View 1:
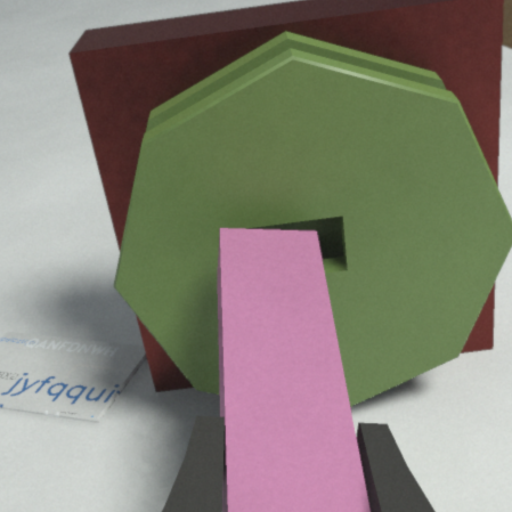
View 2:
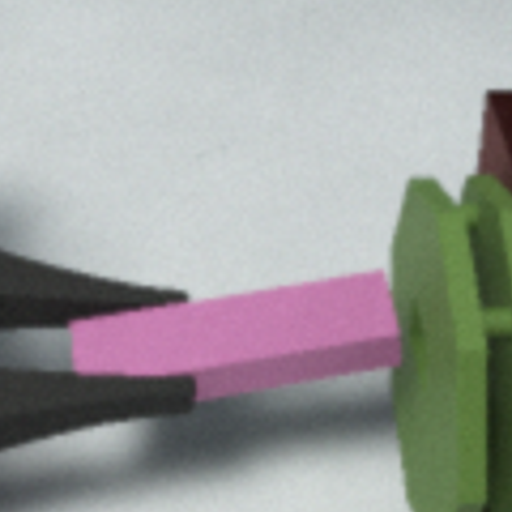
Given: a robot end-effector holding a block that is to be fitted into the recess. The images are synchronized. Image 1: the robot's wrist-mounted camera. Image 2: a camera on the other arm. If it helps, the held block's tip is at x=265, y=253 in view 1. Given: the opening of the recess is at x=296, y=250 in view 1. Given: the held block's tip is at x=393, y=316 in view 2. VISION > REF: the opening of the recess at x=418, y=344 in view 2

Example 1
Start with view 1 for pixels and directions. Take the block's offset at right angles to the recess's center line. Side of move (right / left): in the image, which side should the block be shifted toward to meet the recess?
Right
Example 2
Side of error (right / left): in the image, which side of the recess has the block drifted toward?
Left
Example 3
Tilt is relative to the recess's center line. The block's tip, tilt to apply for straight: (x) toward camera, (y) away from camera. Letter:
y
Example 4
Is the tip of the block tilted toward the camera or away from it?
toward
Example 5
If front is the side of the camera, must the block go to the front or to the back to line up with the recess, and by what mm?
To the back, 2.2 mm.
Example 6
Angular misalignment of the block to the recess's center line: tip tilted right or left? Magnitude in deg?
0°
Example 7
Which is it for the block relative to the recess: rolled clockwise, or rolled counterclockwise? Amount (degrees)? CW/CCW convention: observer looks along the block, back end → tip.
12° clockwise
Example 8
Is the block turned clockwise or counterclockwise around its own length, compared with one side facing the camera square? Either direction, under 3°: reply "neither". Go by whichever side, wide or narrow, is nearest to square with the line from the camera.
Clockwise
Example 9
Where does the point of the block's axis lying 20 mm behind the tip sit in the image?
x=275, y=346
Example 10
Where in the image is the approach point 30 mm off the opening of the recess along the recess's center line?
x=315, y=365
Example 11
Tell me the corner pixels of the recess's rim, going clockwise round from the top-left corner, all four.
x=244, y=228, x=342, y=215, x=347, y=270, x=252, y=282
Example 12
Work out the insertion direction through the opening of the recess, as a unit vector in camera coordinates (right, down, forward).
[-0.05, -0.51, 0.86]
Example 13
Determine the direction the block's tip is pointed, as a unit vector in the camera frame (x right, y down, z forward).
[-0.07, -0.64, 0.76]
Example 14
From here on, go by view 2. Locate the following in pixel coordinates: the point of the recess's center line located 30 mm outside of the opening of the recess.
x=246, y=351
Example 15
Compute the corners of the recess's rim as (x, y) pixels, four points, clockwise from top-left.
x=413, y=293, x=429, y=351, x=424, y=396, x=409, y=336
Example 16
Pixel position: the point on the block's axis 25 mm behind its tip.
x=251, y=341
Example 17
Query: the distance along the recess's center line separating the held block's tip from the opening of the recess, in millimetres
3.9
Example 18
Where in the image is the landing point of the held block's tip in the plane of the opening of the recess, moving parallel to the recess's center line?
x=415, y=315
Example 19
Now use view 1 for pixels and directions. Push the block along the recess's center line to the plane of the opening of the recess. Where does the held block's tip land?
x=264, y=241
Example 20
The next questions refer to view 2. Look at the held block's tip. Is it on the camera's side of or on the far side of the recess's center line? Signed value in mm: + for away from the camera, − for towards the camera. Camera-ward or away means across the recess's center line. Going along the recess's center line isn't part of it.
2.1
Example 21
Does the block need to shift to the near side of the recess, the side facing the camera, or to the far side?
near
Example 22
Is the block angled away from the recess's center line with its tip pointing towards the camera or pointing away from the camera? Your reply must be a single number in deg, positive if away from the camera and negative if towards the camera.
-6
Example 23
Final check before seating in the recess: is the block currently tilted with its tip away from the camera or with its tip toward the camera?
It is tilted with its tip 6° toward the camera.
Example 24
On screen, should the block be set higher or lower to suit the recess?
lower
